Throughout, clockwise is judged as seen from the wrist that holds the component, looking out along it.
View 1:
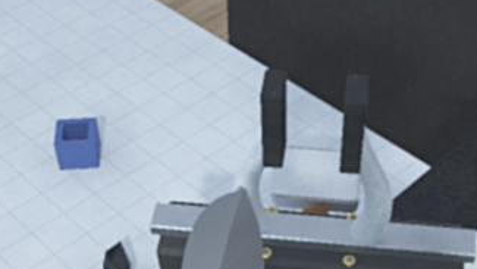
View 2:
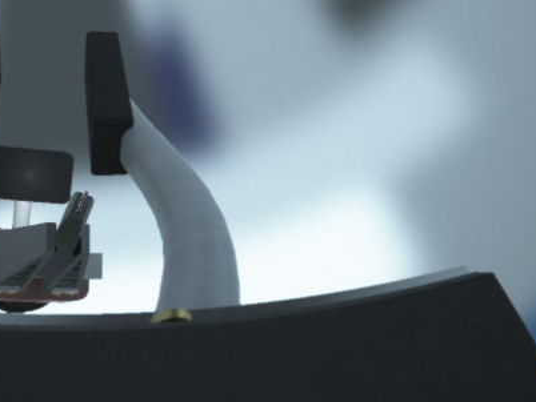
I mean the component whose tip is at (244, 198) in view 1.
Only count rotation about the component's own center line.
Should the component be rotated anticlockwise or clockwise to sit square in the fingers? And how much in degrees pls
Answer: clockwise, 21°
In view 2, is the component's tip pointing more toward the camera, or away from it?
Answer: toward
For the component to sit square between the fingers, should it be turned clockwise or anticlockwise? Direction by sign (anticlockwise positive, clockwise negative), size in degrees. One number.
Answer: -21
